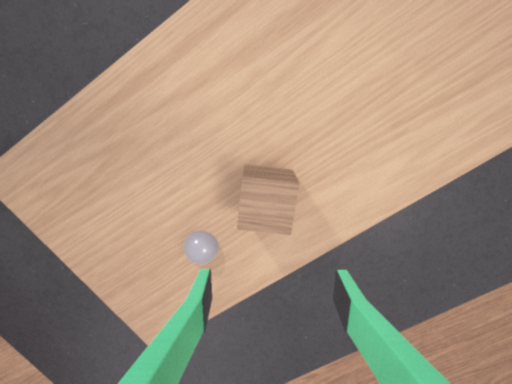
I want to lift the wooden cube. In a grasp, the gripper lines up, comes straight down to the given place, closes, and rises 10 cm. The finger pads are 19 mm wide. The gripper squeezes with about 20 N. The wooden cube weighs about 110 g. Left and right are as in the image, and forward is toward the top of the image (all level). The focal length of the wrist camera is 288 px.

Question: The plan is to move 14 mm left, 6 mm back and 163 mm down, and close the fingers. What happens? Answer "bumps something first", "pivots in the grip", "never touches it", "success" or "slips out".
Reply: bumps something first

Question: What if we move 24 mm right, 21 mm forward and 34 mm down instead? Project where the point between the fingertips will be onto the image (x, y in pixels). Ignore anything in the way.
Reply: [308, 223]

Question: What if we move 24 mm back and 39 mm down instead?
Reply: [269, 278]
